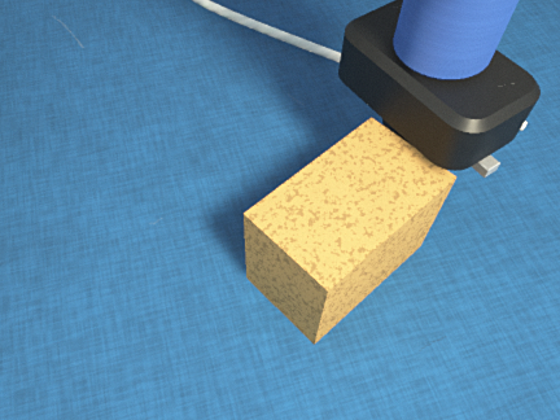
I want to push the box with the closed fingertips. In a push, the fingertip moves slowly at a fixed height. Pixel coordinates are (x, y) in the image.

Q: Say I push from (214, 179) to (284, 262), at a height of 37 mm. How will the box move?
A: It slides, and turns counterclockwise by about 35° (seen from above).
